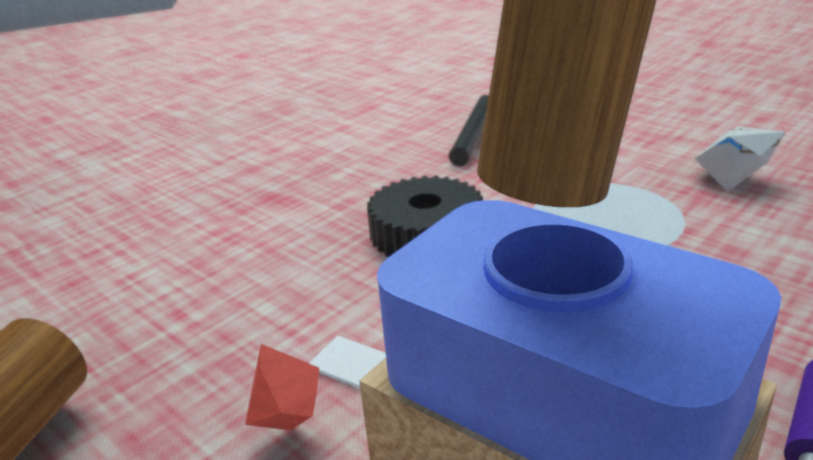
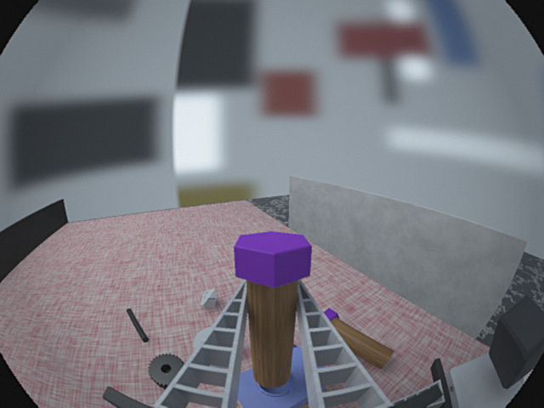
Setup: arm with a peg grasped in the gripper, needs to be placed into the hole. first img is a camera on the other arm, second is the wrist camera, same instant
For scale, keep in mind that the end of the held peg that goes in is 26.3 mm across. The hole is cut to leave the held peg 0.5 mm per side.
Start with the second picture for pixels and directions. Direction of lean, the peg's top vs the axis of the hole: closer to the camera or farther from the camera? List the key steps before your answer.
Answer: If it were straight, the peg would be seen about 24° from end-on
It's seen about 35° from end-on
Its top leans 35 - 24 = 11° farther from the camera, so its bottom points closer to the camera
Answer: farther

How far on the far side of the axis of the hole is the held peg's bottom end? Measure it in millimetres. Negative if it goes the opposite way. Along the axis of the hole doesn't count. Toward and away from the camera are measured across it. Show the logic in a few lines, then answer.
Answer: The second picture: bottom at (271, 374), hole at (275, 379)
The first picture: bottom at (541, 179), hole at (557, 256)
Let g be the gap along the axis, d the offset away from the second picture's camera, and s the offset to the right in the second picture
s ≈ -3.0 mm
In the second picture it looks 4.4 mm out along the axis: 0.39 g + 0.92 d + 0.02 s = 4.4
In the first picture it looks 15.4 mm out along the axis: 0.84 g + 0.28 d - 0.46 s = 15.4
Solving: g = 17.6 mm, d = -2.6 mm
Answer: -2.6
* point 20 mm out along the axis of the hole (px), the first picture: (561, 171)
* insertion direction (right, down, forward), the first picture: [0.07, 0.86, 0.50]
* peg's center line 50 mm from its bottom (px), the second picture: (272, 327)
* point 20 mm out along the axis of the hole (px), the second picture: (276, 369)
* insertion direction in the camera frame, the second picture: [0.00, 0.97, 0.26]
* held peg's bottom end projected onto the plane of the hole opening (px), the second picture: (271, 382)
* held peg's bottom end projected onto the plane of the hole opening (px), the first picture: (539, 252)

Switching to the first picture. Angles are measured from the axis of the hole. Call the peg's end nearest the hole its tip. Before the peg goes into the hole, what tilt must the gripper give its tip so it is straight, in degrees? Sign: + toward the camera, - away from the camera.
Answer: -5°

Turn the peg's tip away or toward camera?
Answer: away
